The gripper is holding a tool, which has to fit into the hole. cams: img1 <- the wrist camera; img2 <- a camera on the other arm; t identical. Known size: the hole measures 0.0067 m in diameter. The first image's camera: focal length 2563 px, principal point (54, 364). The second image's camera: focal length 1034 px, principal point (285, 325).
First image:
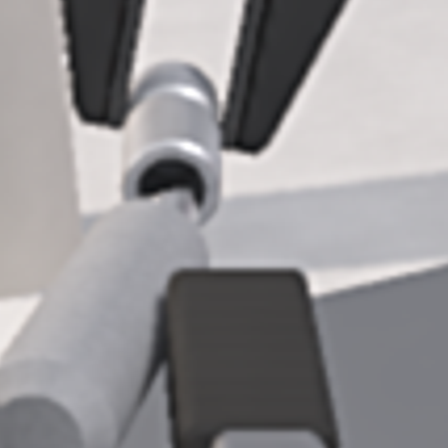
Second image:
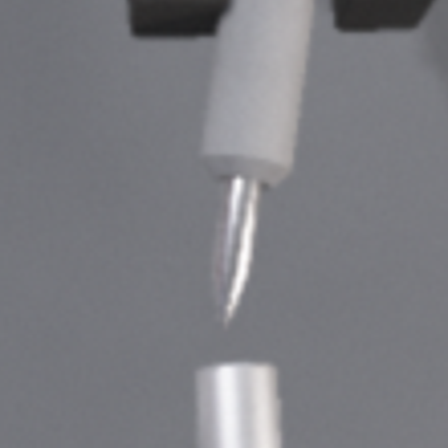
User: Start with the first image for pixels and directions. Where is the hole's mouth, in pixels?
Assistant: (171, 189)
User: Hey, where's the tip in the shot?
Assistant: (187, 193)
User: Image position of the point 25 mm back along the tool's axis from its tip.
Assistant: (133, 281)
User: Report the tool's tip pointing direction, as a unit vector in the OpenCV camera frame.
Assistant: [0.23, -0.35, 0.91]
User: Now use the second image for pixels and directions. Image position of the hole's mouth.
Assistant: (235, 367)
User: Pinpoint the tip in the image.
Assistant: (222, 329)
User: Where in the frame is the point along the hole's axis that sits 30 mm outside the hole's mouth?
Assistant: (221, 121)
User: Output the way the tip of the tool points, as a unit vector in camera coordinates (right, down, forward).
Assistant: [-0.13, 0.99, -0.07]
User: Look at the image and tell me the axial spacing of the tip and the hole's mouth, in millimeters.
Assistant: 4 mm
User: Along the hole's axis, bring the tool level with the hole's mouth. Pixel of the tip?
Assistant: (224, 366)
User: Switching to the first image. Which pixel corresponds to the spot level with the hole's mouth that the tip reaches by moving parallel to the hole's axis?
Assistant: (187, 175)
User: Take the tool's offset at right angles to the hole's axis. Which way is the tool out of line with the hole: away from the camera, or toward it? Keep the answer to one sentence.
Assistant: It is out of line toward the camera.
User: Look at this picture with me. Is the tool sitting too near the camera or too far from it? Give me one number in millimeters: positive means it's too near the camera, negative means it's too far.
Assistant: +1 mm
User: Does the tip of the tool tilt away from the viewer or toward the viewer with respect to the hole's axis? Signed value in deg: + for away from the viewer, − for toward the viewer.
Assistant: +6
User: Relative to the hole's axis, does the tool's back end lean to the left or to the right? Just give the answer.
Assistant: Left
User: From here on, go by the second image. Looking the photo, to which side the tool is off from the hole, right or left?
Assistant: Left
